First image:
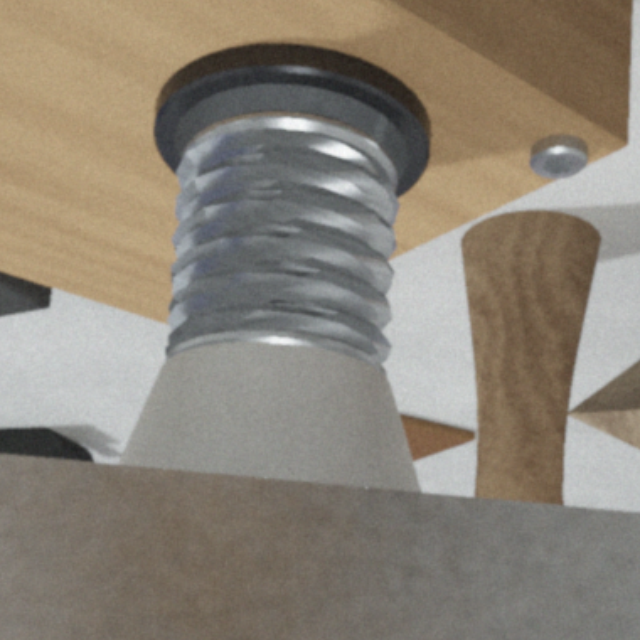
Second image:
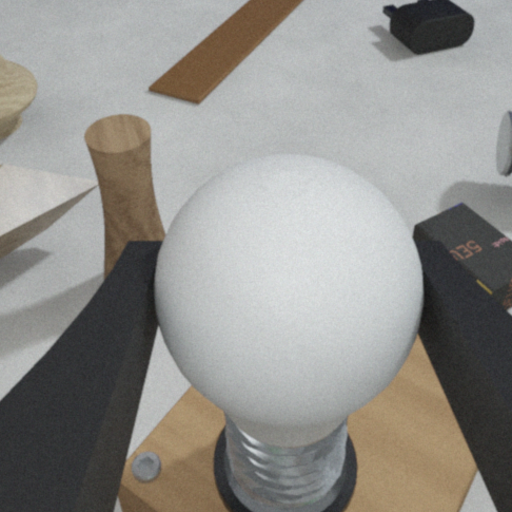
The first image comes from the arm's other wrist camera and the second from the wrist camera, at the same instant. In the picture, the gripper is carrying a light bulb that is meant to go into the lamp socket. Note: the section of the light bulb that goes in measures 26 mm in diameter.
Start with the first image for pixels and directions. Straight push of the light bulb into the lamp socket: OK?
Yes. It's lined up and straight, so push it straight in.
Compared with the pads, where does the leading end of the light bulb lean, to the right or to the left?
left
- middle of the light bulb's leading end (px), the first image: (290, 168)
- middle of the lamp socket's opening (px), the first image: (291, 154)
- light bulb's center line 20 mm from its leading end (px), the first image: (279, 333)
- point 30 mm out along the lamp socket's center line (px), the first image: (271, 404)
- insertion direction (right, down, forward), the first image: [0.07, -0.99, 0.14]
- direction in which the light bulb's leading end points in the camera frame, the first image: [0.06, -0.99, 0.14]
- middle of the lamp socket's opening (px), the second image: (285, 458)
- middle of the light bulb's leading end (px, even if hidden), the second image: (285, 453)
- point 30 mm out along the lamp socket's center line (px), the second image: (287, 378)
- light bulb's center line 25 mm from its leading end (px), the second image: (286, 387)
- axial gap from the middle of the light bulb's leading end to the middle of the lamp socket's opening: 1.6 mm
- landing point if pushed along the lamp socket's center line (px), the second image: (285, 457)
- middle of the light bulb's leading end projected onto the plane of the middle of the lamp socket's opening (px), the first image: (291, 156)
